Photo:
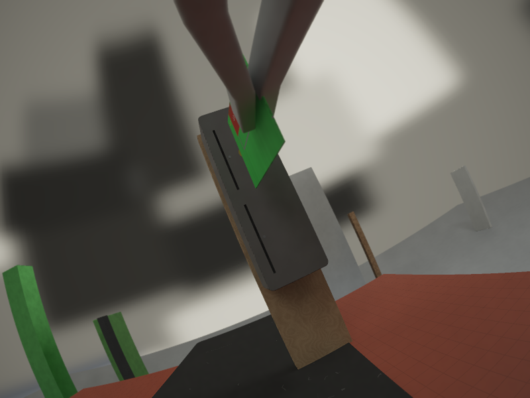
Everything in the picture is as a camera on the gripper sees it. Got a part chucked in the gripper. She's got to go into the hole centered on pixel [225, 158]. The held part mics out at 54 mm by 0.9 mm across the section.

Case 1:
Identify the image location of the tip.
(241, 153)
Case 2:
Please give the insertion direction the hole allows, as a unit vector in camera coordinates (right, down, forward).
[-0.12, 0.27, 0.96]
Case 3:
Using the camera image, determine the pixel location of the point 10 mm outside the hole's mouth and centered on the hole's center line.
(225, 153)
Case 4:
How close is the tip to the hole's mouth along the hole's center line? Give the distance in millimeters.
19.0 mm
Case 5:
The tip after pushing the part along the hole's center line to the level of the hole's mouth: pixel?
(240, 164)
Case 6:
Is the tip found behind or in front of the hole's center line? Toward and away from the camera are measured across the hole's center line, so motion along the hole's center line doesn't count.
In front
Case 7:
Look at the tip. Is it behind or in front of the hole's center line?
In front
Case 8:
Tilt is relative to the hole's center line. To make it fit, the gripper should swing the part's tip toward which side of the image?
Right
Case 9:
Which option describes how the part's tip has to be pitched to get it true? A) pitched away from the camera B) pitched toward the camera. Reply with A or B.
B
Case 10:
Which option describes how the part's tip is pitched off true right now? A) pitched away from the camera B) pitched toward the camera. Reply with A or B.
A
